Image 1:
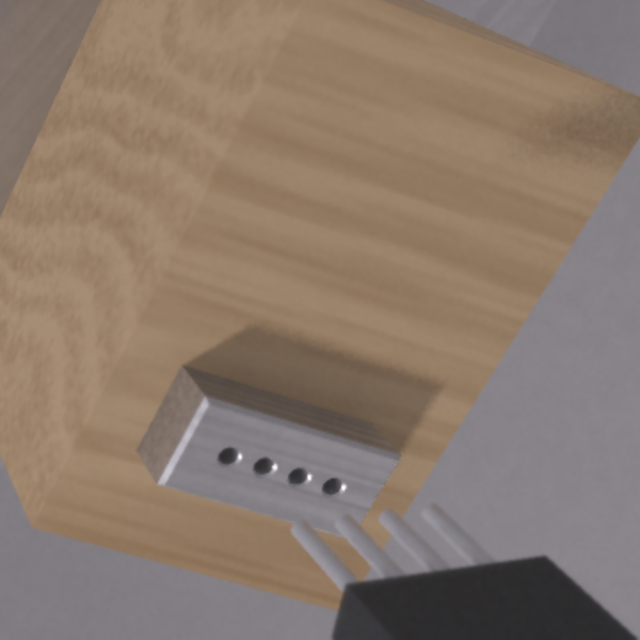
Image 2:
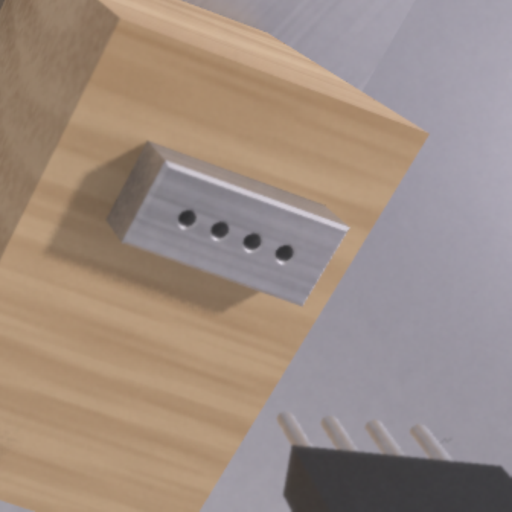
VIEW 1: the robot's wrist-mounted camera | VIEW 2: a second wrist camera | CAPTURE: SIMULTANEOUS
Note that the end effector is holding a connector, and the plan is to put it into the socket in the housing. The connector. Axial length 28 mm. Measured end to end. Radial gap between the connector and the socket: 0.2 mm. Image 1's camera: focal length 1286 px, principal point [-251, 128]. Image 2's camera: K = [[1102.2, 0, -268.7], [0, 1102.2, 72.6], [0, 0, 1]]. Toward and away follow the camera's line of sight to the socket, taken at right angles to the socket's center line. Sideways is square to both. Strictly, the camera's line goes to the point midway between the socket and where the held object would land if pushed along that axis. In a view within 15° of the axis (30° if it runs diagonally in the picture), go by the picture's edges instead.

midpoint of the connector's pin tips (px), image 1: [365, 519]
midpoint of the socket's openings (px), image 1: [282, 472]
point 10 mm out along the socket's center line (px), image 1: [340, 547]
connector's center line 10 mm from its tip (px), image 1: [464, 621]
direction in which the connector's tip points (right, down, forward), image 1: [-0.20, -0.39, 0.90]
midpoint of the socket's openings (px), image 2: [236, 237]
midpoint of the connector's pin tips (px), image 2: [351, 425]
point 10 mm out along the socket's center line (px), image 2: [283, 288]
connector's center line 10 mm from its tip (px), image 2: [402, 499]
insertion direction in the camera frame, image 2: [0.02, -0.31, 0.95]
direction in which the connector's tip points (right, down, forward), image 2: [0.15, -0.25, 0.96]
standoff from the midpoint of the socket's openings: 17.6 mm
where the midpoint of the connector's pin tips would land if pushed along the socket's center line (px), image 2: [260, 316]
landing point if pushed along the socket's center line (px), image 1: [256, 387]
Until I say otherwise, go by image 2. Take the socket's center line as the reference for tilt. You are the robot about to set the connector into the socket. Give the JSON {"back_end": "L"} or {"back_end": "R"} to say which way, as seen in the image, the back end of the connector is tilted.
{"back_end": "L"}
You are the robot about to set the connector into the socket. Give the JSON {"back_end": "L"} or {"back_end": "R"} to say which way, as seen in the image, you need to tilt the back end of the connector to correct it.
{"back_end": "R"}
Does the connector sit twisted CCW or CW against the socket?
It sits twisted 19° CCW.
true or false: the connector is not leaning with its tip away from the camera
false
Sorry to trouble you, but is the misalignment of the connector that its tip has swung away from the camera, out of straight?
Yes
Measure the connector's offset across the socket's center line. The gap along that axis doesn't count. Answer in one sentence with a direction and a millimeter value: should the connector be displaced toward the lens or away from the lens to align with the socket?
It should be displaced 8.7 mm toward the lens.
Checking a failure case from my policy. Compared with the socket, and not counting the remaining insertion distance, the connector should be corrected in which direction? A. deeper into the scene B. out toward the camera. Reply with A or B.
B
